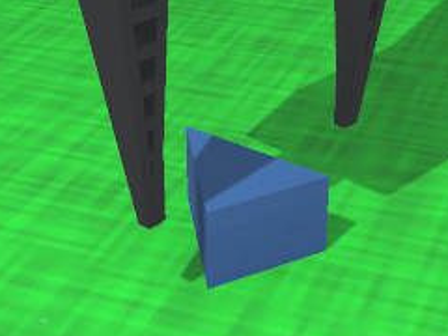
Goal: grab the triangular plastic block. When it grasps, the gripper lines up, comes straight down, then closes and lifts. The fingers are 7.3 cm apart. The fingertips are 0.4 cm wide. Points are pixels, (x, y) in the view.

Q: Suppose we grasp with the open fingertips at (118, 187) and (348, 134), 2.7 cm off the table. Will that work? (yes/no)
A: no
